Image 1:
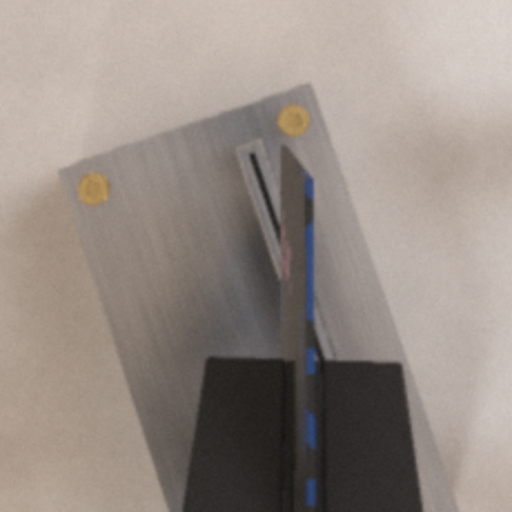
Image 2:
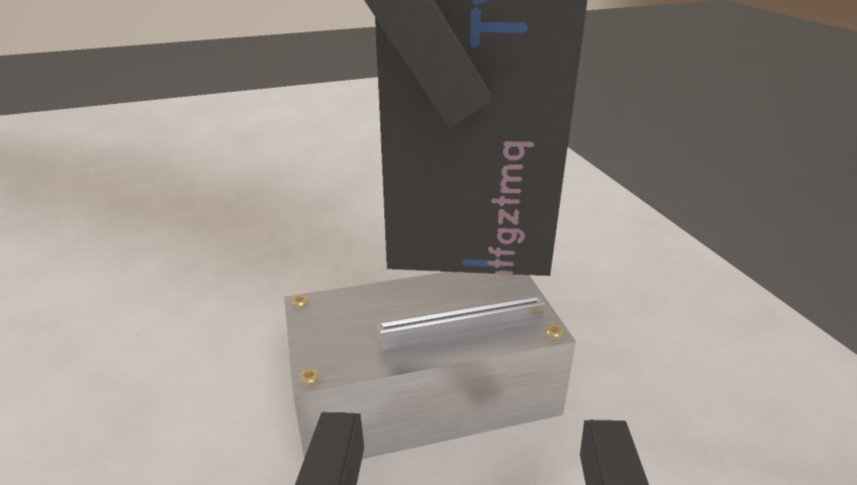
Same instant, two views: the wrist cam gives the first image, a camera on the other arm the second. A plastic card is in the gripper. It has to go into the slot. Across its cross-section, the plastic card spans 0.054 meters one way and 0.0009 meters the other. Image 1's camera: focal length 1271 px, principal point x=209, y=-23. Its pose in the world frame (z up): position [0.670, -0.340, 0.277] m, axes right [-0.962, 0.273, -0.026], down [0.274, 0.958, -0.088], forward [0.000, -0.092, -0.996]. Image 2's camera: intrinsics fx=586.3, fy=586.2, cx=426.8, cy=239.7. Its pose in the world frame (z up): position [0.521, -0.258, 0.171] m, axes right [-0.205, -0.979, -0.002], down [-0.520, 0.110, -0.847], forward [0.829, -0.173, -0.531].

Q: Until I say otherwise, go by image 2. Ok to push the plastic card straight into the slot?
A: No. Twist the plastic card 19° counterclockwise, as seen from its back end. Move the plastic card 0.1 cm left and 0.4 cm toward the camera. Then slide it straight in.
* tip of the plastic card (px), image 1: x=282, y=306
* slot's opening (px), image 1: x=300, y=298
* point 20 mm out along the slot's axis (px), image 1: x=306, y=318
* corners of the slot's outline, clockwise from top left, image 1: x=250, y=160, x=256, y=157, x=352, y=439, x=345, y=442
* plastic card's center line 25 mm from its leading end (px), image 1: x=288, y=334
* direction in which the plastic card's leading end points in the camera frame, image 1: [0.03, 0.09, 1.00]
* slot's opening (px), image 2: x=463, y=312
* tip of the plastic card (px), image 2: x=467, y=272
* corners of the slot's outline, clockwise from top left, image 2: x=386, y=324, x=534, y=299, x=535, y=301, x=387, y=326
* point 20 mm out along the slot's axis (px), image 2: x=465, y=263
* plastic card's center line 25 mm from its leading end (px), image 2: x=470, y=206
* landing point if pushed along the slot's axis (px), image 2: x=466, y=305
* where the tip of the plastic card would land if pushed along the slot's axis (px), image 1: x=280, y=292
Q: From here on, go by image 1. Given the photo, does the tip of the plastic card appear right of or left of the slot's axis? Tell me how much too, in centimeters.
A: 0.4 cm left
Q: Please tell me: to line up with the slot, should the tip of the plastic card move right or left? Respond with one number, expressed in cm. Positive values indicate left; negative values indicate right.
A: -0.4
